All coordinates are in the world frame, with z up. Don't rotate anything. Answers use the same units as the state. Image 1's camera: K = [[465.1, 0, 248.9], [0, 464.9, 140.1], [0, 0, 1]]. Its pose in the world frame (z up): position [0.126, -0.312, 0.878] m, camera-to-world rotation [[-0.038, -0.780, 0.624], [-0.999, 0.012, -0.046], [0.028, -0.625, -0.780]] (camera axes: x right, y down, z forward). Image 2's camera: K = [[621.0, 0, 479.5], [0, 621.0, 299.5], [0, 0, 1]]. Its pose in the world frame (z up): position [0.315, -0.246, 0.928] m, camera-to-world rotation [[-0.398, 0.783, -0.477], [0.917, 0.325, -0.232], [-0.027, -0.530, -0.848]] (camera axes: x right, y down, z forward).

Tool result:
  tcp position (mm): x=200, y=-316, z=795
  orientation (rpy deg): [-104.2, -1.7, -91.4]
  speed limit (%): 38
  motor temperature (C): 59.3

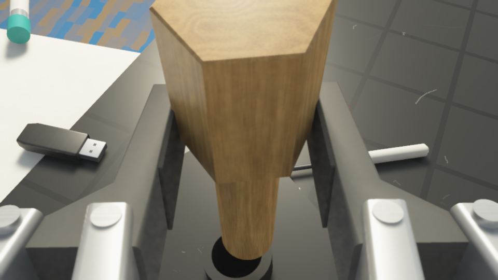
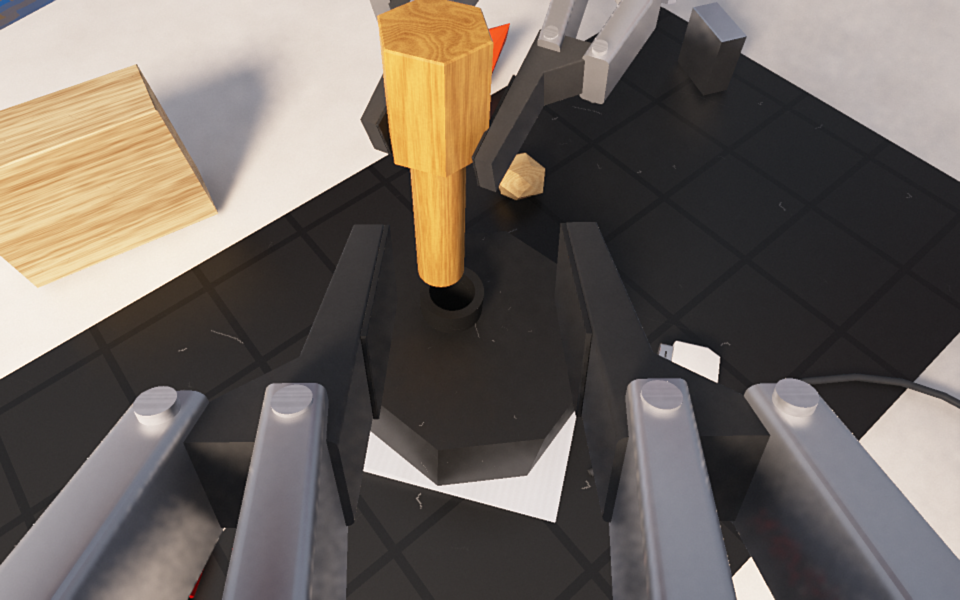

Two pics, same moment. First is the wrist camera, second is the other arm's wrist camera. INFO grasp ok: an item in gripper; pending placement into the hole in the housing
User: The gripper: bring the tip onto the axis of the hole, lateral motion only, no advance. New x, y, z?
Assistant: x=200, y=-311, z=795
